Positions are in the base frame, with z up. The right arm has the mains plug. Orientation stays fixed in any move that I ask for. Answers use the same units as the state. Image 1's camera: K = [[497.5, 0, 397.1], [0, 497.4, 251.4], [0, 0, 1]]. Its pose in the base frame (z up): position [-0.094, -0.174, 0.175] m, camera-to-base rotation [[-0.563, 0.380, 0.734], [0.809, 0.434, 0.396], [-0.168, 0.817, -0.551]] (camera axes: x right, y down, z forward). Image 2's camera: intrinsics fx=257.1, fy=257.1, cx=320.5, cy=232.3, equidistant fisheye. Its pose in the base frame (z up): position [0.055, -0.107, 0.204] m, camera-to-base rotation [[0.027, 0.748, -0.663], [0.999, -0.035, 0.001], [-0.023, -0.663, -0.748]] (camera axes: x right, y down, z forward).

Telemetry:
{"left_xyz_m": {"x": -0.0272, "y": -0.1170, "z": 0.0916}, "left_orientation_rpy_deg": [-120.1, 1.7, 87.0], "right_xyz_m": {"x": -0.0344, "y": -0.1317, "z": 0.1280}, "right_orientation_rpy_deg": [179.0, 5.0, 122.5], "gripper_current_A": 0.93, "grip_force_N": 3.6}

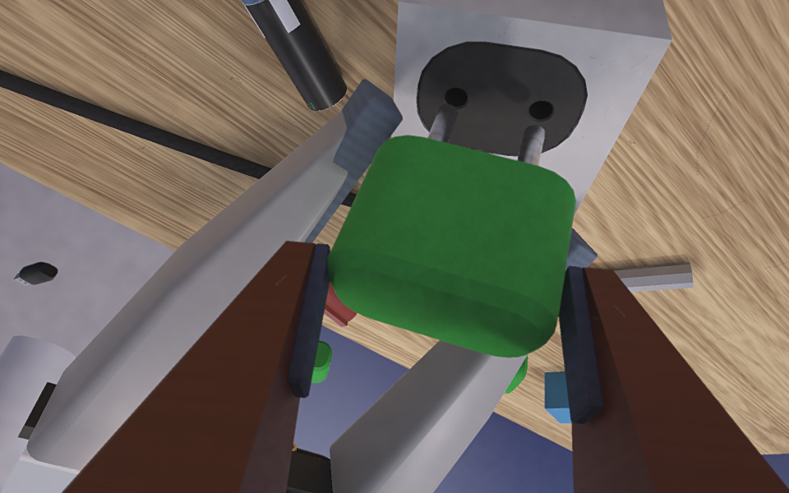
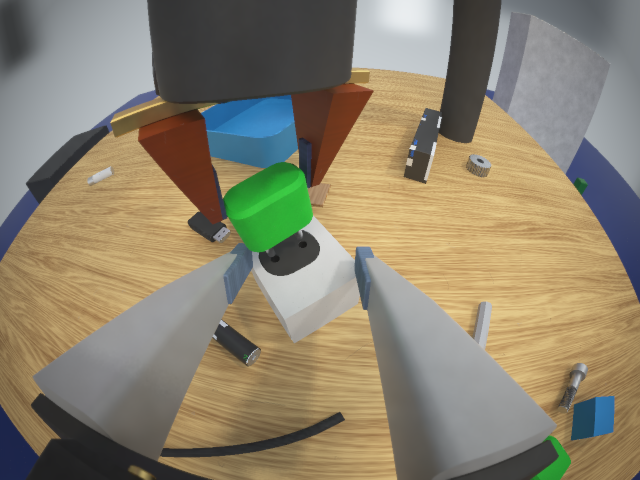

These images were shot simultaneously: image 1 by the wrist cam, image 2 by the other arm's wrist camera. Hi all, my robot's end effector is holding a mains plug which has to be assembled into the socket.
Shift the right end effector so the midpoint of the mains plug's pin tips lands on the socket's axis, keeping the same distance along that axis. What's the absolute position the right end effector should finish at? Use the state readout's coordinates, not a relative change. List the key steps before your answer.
Now at {"x": -0.0344, "y": -0.1317, "z": 0.1280}
Move by {"x": -0.0004, "y": 0.0012, "z": 0.0000}
x: -0.0344 - 0.0004 = -0.0348
y: -0.1317 + 0.0012 = -0.1305
z: 0.1280 + 0.0000 = 0.1280
So: {"x": -0.0348, "y": -0.1305, "z": 0.1280}
